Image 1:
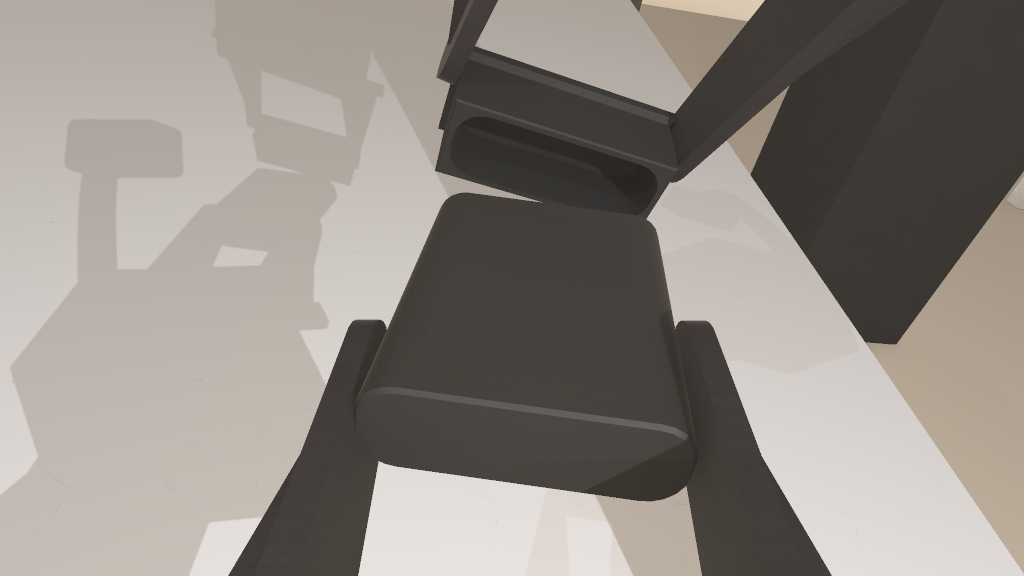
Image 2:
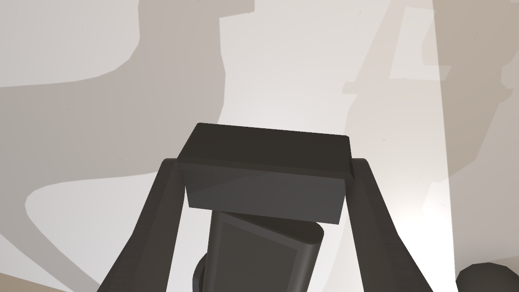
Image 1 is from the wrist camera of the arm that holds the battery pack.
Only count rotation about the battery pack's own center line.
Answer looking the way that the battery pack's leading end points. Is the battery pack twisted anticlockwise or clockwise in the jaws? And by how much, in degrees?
6° clockwise
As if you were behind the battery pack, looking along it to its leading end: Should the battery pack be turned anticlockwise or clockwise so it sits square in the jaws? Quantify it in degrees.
6° anticlockwise
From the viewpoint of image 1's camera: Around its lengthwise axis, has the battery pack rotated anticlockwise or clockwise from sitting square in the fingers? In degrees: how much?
6° clockwise
